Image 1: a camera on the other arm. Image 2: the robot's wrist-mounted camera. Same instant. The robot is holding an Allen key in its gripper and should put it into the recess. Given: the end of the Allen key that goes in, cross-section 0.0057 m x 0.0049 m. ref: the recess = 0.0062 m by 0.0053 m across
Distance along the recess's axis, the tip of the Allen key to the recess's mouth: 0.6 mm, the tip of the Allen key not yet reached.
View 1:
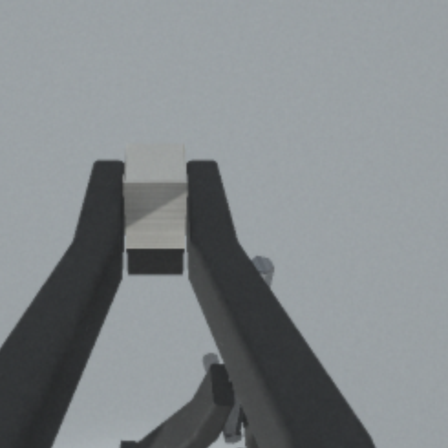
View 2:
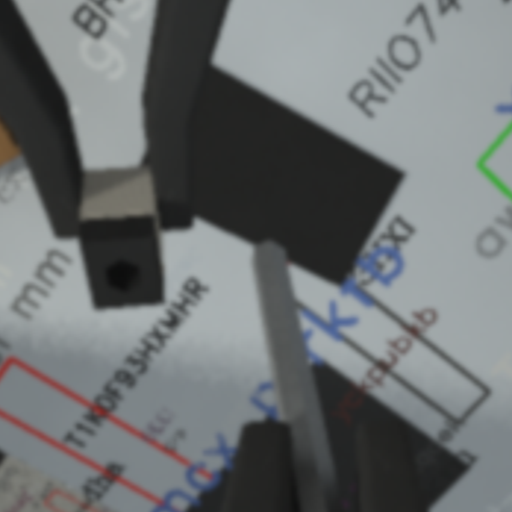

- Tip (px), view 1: (261, 263)
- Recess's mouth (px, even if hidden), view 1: (155, 254)
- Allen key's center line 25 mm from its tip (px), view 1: (249, 333)
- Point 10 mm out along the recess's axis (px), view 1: (155, 284)
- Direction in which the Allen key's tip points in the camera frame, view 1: [0.00, -0.76, -0.65]
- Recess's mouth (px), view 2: (123, 276)
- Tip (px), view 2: (267, 254)
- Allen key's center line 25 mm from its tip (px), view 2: (286, 348)
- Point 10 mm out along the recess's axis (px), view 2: (122, 312)
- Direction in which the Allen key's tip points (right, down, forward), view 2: [-0.16, -0.69, 0.70]
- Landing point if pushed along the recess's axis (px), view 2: (267, 252)
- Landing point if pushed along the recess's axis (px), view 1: (262, 261)
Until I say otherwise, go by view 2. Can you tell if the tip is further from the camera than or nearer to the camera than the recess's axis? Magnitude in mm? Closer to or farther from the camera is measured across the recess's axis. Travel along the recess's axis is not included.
2.9 mm nearer
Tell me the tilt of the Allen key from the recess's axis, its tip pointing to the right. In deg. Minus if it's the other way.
0
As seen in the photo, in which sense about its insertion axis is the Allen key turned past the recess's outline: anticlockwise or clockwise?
clockwise
